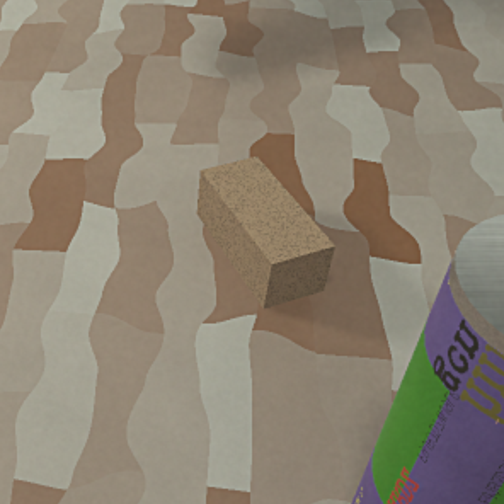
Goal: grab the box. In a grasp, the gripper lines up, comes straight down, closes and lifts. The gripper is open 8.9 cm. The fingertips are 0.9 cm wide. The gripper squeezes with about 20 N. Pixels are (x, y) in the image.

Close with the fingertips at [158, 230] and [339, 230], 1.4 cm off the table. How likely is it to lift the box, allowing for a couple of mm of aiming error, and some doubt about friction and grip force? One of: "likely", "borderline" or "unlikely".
likely
